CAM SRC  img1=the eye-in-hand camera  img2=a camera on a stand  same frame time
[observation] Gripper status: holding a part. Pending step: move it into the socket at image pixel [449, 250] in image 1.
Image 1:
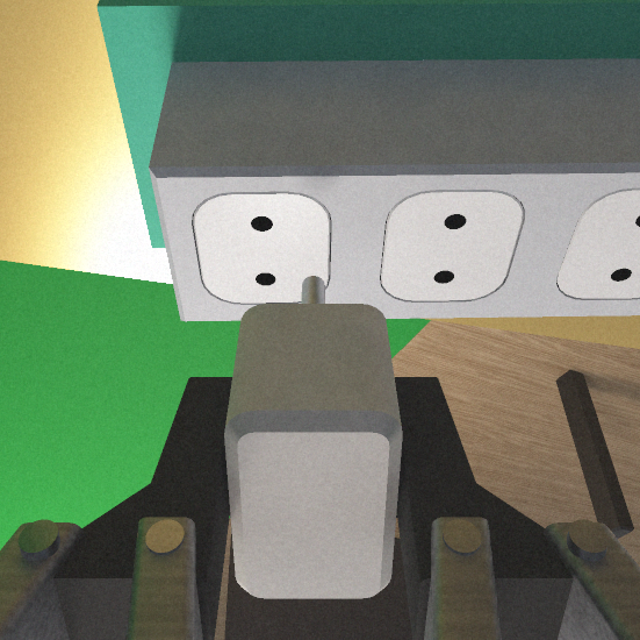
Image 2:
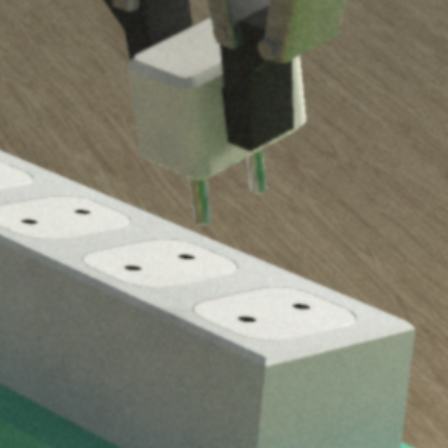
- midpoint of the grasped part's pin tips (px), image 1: x=313, y=324
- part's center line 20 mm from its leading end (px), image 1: x=313, y=395
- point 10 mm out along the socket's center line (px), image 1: x=456, y=284
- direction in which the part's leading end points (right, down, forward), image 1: [0.00, -0.47, 0.88]
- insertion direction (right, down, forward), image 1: [-0.02, -0.70, 0.72]
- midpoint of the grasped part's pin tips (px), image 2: x=231, y=206
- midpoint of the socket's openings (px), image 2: x=159, y=262
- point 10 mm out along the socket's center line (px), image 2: x=163, y=226
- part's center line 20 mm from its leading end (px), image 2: x=222, y=134
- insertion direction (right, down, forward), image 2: [-0.07, 0.95, 0.29]
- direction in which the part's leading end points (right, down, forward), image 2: [0.14, 0.87, 0.47]
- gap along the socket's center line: 26.0 mm
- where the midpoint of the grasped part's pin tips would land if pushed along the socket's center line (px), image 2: x=221, y=304
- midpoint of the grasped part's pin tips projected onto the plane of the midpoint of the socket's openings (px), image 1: x=311, y=228
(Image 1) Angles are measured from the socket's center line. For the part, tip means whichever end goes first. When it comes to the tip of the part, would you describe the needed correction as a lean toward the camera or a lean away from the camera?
Toward
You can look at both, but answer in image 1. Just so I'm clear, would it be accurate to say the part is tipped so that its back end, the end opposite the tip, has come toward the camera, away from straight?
Yes
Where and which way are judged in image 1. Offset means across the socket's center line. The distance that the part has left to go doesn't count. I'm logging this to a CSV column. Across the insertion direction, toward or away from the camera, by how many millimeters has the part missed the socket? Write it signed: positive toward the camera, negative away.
12.5
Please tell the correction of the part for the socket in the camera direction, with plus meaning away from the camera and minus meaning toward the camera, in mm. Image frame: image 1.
+12.5 mm
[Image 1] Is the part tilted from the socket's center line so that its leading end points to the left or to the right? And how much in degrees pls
1 degree left
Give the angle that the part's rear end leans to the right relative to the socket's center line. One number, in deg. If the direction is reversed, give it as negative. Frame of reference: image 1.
1
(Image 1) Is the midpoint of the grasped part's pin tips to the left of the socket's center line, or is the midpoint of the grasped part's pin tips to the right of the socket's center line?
left
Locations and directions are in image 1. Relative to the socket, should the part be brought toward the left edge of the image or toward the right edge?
It should be brought toward the right edge.
